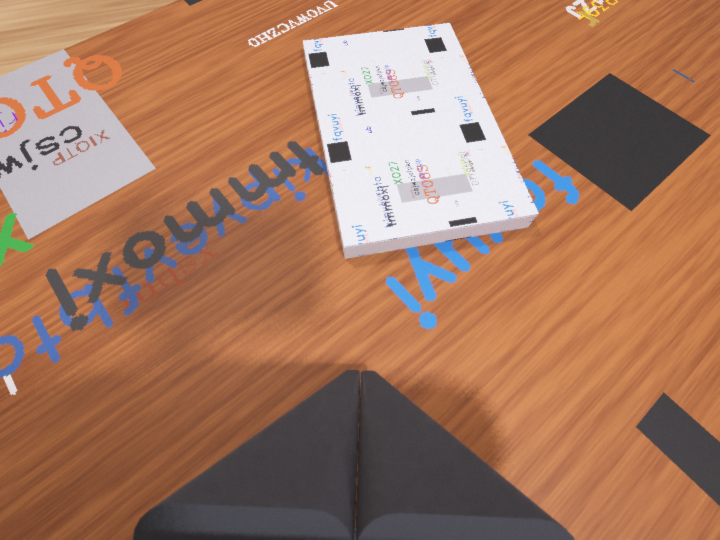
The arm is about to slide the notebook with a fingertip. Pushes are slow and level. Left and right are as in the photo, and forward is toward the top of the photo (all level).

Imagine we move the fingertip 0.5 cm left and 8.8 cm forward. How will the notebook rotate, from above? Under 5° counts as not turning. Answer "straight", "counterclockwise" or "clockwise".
clockwise

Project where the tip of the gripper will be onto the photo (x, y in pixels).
(349, 183)

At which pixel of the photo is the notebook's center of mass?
(404, 124)

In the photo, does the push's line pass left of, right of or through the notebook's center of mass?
Left of it
